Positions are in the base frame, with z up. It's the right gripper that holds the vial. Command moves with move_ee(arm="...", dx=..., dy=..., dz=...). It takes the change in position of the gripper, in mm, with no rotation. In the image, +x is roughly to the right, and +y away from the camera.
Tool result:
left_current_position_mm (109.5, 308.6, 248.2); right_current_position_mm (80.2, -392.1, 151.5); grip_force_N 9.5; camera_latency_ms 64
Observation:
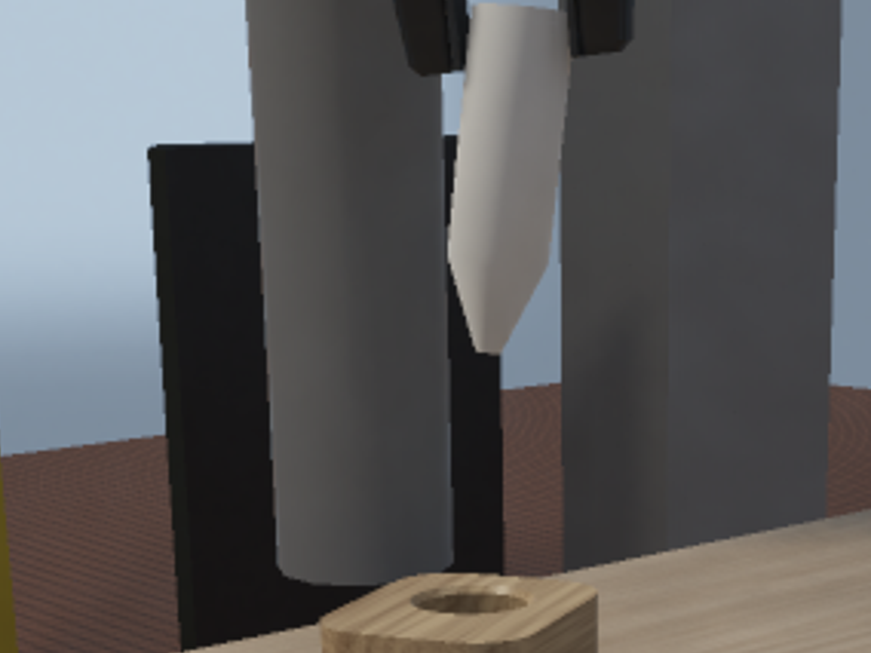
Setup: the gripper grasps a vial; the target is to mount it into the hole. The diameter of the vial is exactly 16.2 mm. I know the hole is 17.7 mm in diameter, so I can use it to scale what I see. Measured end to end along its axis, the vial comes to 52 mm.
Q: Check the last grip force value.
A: 9.5 N
